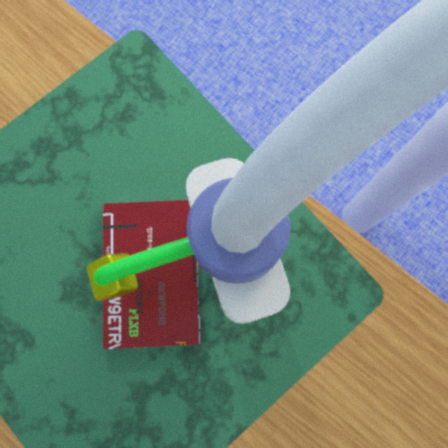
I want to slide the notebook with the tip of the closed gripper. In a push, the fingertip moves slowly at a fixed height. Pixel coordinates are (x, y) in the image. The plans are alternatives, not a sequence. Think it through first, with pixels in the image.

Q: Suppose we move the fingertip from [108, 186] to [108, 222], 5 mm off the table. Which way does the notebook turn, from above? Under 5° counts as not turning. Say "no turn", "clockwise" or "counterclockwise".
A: Center of mass: [150, 272]
Looking along the push, its line passes 43 mm right of the center of mass.
Pushing on the right turns it counterclockwise.
Answer: counterclockwise

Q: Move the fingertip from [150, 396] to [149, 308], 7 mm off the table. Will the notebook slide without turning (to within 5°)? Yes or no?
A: Center of mass: [150, 272]
Looking along the push, its line passes 2 mm left of the center of mass.
That leaves almost no lever to turn it.
Answer: Yes
